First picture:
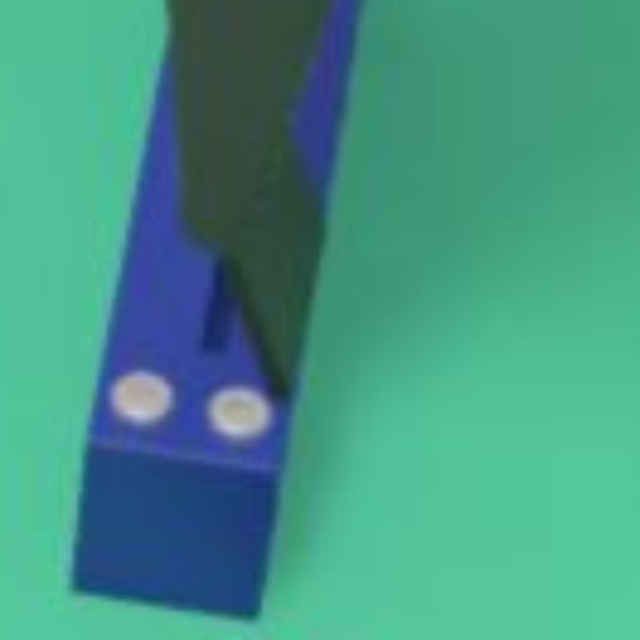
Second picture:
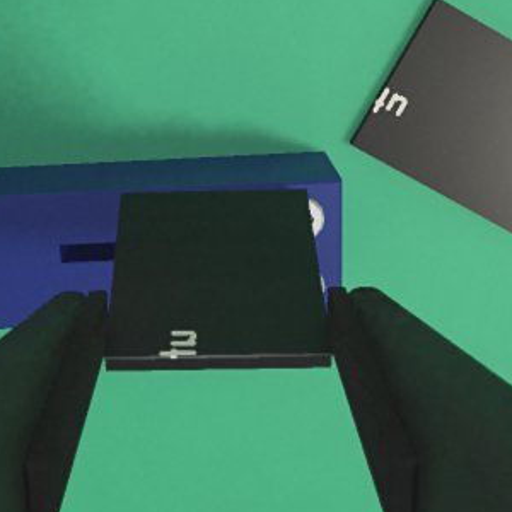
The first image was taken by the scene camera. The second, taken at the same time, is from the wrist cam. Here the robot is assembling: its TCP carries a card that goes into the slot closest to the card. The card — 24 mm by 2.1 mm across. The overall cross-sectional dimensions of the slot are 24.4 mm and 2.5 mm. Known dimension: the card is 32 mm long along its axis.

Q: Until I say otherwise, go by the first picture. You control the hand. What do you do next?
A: Tilt the card's back end 21.0 degrees to the right, pivoting on its leading end. Shift the card 7.6 mm to the left and 9.5 mm further from the camera. Then guide it straight in.
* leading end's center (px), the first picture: [300, 313]
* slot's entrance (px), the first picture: [229, 263]
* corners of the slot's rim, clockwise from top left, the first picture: [232, 176], [256, 180], [225, 353], [200, 349]
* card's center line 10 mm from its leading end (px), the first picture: [273, 240]
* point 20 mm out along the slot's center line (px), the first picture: [247, 118]
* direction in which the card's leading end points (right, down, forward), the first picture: [0.32, 0.69, 0.65]
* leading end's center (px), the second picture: [213, 196]
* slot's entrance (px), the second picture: [148, 250]
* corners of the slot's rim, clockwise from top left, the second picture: [59, 245], [237, 237], [237, 255], [60, 263]
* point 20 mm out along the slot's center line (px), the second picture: [138, 295]
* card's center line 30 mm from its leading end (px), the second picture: [217, 351]
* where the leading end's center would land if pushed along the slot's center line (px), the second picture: [213, 190]
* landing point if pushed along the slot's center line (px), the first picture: [296, 342]
